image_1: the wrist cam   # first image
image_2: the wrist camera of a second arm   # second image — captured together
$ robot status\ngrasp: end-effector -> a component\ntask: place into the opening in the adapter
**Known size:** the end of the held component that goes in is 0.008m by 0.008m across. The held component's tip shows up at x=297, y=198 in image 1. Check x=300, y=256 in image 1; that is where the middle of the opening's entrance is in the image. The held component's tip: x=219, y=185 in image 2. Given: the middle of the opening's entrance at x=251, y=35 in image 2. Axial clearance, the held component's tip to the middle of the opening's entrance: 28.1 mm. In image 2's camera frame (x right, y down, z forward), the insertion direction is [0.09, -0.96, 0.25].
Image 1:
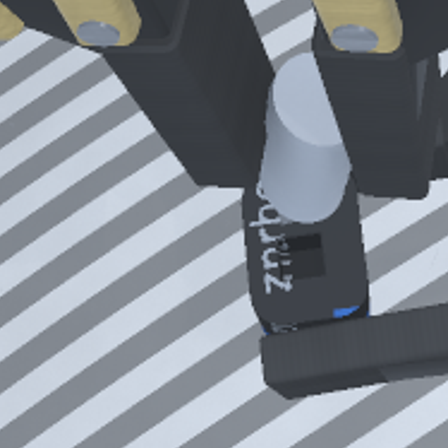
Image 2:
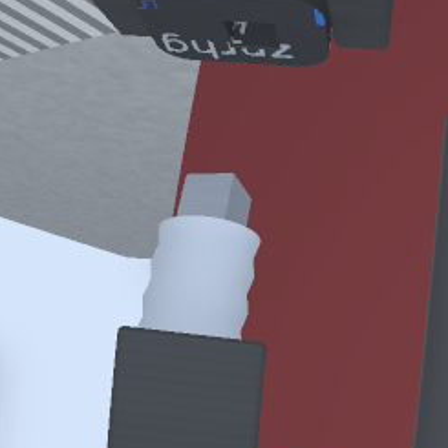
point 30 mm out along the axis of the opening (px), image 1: x=285, y=197
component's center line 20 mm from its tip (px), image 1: x=308, y=144
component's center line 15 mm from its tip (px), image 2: x=201, y=274
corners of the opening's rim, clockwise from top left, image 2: x=223, y=21, x=273, y=24, x=279, y=49, x=232, y=46
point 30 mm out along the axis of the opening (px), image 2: x=222, y=201
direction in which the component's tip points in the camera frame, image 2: [0.09, -0.91, 0.41]
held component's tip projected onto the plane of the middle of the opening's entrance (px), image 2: x=248, y=30
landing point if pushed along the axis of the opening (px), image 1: x=309, y=253

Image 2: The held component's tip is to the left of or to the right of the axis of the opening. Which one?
left

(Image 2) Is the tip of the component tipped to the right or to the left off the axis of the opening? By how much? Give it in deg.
right, 2.7°

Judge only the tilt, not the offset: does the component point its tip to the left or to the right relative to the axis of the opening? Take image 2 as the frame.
right

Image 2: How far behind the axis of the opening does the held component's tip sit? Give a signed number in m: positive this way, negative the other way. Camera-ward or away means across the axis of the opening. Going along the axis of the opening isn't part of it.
-0.0017

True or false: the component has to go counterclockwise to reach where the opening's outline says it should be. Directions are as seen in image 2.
False.

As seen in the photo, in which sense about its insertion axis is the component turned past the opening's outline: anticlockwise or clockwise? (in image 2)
anticlockwise

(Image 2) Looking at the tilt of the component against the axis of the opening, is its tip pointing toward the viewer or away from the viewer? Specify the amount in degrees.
away, 9.2°

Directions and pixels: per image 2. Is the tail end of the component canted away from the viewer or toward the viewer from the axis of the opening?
toward

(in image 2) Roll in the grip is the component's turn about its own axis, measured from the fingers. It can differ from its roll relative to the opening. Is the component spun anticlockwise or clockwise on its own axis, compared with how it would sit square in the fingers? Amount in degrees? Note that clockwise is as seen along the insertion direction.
anticlockwise, 27.2°
